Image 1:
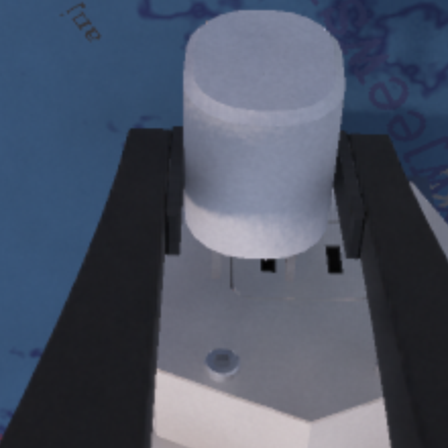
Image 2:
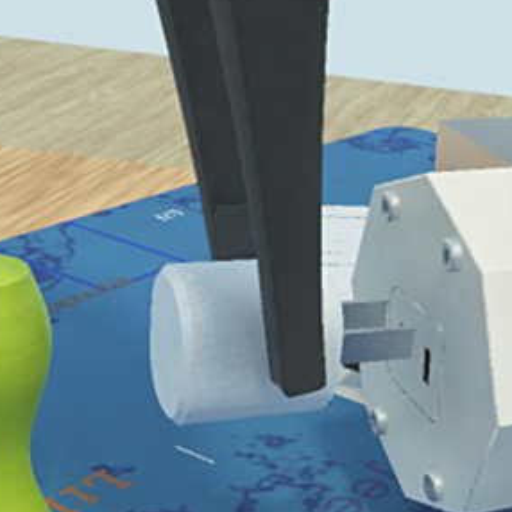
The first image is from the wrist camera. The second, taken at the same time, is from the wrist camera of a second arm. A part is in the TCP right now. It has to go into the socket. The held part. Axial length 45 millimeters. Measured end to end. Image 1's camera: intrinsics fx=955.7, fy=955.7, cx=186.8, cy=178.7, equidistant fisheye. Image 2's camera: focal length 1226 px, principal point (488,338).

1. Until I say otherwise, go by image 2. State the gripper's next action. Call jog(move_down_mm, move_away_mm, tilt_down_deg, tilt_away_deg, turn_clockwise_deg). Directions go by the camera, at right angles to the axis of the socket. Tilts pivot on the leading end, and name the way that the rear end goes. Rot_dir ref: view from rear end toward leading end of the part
jog(5.5, 13.9, 2, 2, -2)
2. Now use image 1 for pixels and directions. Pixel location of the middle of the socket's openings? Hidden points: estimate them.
(301,258)
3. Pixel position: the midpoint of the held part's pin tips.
(252,268)
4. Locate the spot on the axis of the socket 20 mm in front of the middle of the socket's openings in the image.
(310,177)
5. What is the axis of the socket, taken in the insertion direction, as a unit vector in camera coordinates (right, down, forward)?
[-0.01, 0.77, 0.64]
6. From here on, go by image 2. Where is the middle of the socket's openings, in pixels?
(414,353)
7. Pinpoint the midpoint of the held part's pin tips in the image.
(399,327)
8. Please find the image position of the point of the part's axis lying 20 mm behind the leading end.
(301,334)
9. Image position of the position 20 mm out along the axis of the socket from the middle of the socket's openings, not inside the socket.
(322,365)
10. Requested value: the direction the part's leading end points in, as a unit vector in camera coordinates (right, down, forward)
[0.87, -0.08, 0.48]
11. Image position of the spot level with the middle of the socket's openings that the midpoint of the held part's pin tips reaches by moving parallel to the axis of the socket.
(437,322)
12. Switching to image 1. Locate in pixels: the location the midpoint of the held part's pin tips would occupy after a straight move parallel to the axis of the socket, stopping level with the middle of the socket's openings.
(250,300)
